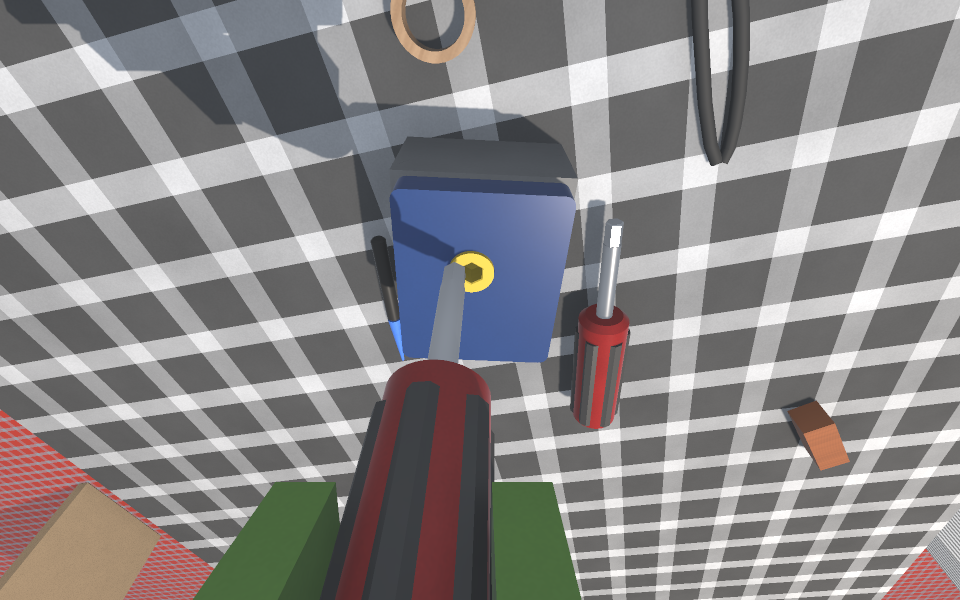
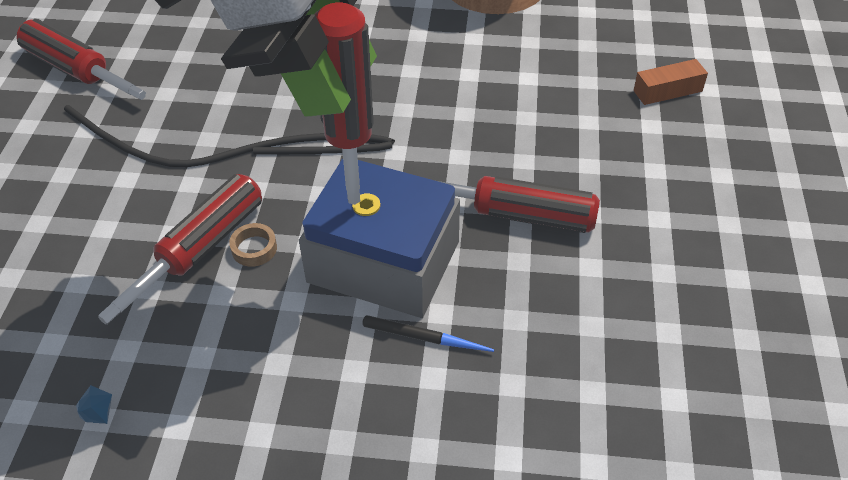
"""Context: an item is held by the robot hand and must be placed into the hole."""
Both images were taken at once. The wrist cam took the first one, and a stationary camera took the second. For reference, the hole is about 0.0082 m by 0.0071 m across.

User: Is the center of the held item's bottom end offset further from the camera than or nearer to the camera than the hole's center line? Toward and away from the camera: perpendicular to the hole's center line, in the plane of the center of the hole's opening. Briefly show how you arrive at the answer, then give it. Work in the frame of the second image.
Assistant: The second image: tip at (354, 200), hole at (366, 203)
The first image: tip at (455, 271), hole at (471, 273)
Let g be the gap along the axis, d the offset away from the second image's camera, and s the offset to the right in the second image
s ≈ -6.5 mm
In the second image it looks 2.4 mm out along the axis: 0.68 g + 0.73 d + 0.01 s = 2.4
In the first image it looks -0.5 mm out along the axis: 0.54 g - 0.4 d + 0.74 s = -0.5
Solving: g = 6.2 mm, d = -2.4 mm
So: nearer
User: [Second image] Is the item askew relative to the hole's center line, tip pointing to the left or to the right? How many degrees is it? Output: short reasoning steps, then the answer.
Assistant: Tip at (354, 200)
50 mm back along its center line: (348, 134)
If it were straight, that would be at (347, 132)
The difference has a component of 1.1 px to the right
At about 2.0 px/mm, that's 1.1 / 2.0 = 0.6 mm
Its back end leans asin(0.6 / 50) = 1° that way, so its tip points to the left
So: 1 deg left
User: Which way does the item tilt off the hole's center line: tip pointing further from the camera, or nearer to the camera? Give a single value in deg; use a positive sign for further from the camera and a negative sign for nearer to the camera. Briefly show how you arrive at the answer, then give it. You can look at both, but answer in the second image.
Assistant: If it were straight, the item would be seen about 43° from end-on
It's seen about 42° from end-on
Its back end leans 43 - 42 = 1° nearer to the camera, so its tip points further from the camera
So: +1
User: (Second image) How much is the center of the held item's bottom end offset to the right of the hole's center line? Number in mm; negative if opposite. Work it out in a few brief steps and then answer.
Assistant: Tip at (354, 200), hole at (366, 203)
Gap along the axis ≈ 6.2 mm
Pushed straight in, it lands at (354, 207)
Its miss has a component of 11.8 px to the left
Scale that way ≈ 1.82 px/mm
Offset = 11.8 / 1.82 = 6.5 mm
So: -6.5
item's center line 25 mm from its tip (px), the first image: (448, 321)
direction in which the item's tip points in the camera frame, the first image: [0.03, -0.60, 0.80]
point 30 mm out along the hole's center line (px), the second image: (362, 165)
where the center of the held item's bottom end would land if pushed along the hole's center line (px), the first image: (456, 261)
